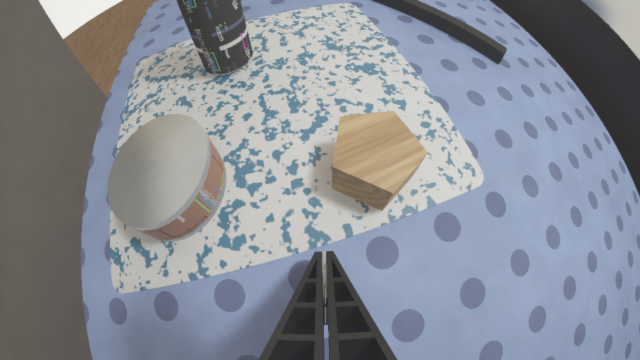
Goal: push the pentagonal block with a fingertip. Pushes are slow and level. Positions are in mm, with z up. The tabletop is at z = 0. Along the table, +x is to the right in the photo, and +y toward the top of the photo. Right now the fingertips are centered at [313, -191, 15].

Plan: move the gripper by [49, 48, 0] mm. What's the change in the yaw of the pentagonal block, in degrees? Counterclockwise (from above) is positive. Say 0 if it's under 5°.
34
